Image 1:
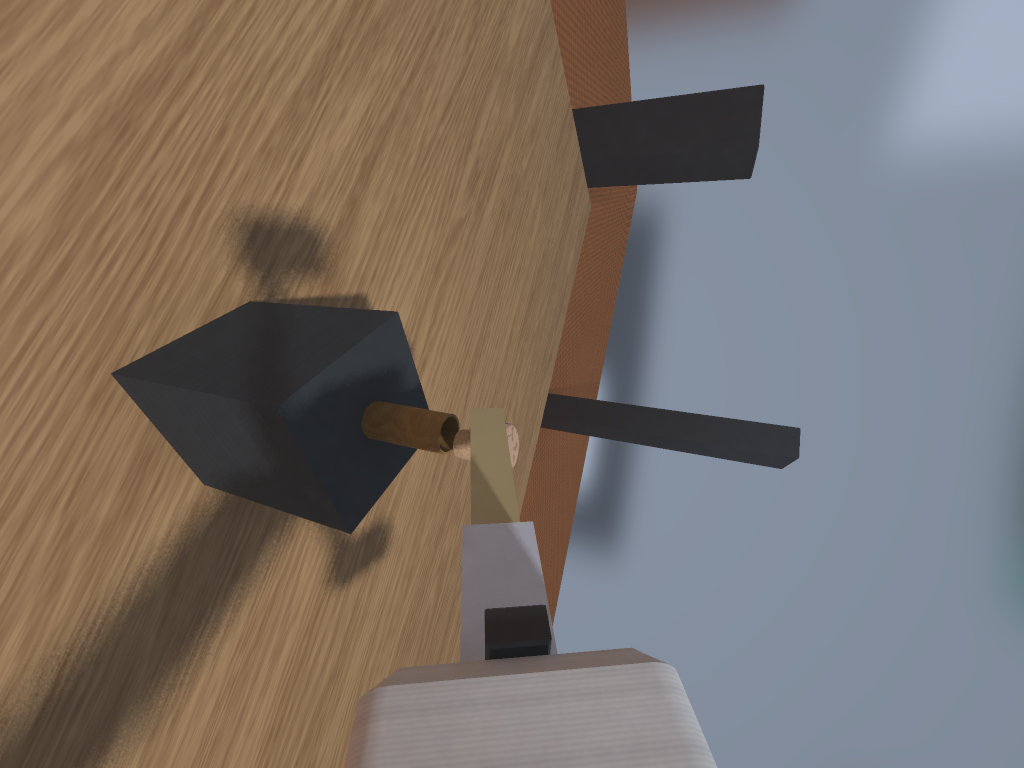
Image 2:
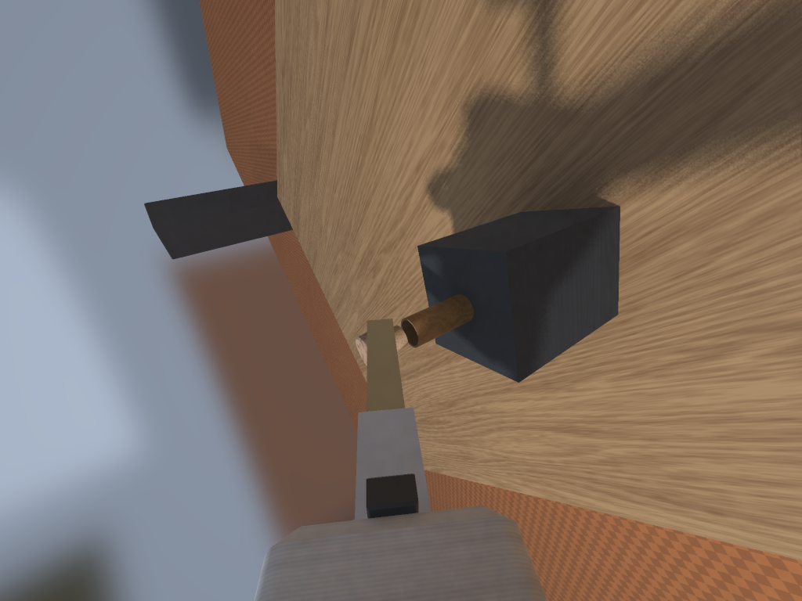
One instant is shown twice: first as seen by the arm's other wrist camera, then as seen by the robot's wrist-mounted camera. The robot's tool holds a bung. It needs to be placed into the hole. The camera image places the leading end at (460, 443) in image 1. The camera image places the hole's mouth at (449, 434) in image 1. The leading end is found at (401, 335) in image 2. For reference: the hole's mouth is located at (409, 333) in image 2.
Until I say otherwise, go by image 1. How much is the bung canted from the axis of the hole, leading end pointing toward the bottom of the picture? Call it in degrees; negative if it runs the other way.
5
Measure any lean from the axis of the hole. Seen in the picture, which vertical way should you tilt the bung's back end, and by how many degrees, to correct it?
Down, 5°
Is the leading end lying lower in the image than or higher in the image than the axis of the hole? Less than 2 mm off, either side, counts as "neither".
lower
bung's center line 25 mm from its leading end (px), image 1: (509, 448)
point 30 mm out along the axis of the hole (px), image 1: (507, 445)
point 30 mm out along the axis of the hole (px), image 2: (366, 353)
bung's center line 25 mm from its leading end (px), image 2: (364, 355)
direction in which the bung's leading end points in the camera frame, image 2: [0.82, -0.42, 0.39]
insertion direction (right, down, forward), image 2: [0.83, -0.34, 0.45]
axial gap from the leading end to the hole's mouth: 6.9 mm
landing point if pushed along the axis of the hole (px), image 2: (411, 330)
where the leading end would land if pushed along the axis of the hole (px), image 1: (447, 441)
